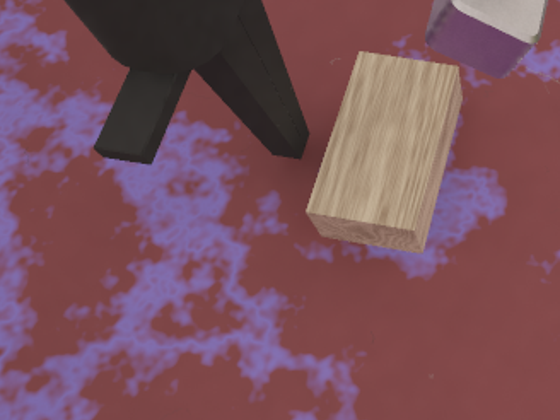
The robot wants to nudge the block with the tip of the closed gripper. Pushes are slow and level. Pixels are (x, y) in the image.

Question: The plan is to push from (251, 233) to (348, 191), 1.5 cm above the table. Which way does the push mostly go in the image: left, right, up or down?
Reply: right

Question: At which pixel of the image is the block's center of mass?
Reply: (390, 150)

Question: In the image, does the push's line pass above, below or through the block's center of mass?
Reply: Below it

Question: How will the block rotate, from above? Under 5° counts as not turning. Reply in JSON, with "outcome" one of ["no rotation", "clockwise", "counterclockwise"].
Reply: {"outcome": "counterclockwise"}
